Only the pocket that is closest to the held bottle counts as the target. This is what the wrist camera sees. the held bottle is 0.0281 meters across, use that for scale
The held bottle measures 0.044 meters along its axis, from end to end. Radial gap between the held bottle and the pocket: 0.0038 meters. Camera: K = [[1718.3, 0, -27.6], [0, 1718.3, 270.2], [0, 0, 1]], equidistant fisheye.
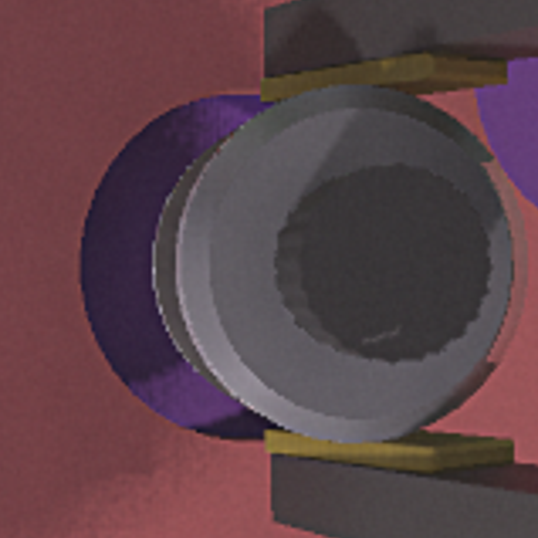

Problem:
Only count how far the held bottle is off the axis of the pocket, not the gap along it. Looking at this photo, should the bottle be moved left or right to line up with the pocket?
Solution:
It should be moved left.
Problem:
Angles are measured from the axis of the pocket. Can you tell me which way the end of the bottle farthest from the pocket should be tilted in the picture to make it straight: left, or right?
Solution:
Right
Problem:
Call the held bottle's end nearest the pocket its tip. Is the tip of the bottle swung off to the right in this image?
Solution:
Yes.
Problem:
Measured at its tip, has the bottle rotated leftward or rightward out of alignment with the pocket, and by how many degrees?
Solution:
Rightward, 5°
